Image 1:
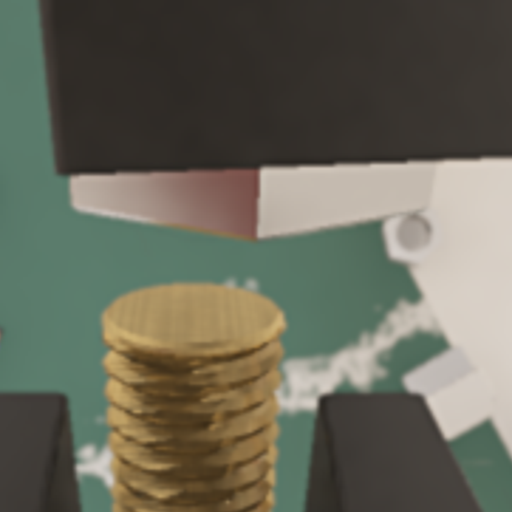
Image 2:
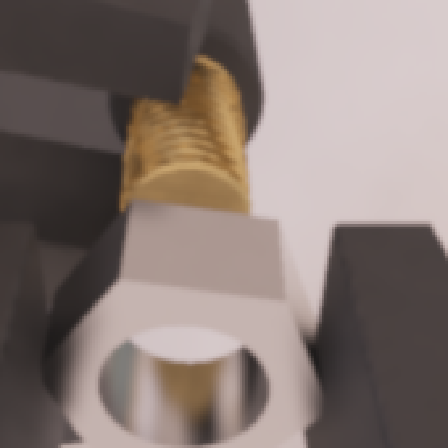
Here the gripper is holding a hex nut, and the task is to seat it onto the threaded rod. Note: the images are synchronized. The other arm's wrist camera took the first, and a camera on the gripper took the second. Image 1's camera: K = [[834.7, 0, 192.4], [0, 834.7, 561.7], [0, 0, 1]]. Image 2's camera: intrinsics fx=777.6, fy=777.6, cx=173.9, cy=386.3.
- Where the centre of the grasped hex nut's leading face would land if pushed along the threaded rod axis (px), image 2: [187, 254]
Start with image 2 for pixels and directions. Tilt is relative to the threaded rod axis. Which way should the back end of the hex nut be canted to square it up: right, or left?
It should be canted right.
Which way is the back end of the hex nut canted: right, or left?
It's canted left.
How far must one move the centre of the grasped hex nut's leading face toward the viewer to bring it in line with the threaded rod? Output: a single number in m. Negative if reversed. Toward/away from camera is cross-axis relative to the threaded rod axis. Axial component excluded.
0.0032
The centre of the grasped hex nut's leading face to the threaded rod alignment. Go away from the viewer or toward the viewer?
Toward
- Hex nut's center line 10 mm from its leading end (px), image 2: [183, 390]
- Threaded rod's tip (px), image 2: [186, 224]
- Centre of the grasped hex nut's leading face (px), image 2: [188, 305]
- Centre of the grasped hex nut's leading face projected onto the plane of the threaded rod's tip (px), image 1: [241, 307]
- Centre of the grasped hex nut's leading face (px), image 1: [245, 185]
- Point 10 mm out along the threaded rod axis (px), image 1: [192, 137]
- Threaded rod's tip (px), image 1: [192, 310]
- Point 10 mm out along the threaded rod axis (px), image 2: [187, 295]
